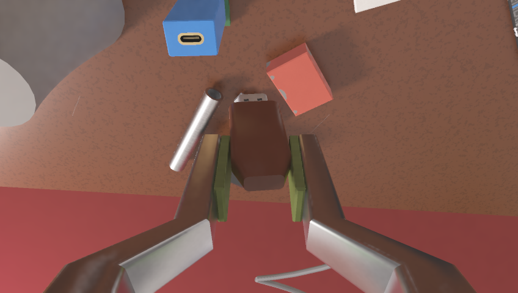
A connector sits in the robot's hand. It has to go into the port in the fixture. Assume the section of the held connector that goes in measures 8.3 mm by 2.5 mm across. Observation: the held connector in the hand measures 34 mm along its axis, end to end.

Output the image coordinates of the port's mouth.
(190, 38)
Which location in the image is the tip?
(252, 97)
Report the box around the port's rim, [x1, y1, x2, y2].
[180, 35, 201, 42]
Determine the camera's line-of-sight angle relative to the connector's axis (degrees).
32
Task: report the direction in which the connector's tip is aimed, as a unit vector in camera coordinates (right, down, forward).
[-0.09, -0.63, 0.77]
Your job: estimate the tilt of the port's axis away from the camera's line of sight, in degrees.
23
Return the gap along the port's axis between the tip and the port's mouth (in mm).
54
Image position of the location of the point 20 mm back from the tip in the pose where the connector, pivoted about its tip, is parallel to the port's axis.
(250, 140)
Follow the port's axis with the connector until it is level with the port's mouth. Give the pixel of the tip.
(254, 30)
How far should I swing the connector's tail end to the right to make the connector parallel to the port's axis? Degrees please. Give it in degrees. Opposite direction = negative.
-6
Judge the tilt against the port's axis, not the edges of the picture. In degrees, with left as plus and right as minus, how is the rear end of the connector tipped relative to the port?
-6°
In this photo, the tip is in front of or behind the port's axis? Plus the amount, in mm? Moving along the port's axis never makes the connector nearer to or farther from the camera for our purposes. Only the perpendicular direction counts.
11 mm in front
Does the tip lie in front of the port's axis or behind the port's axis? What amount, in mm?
11 mm in front
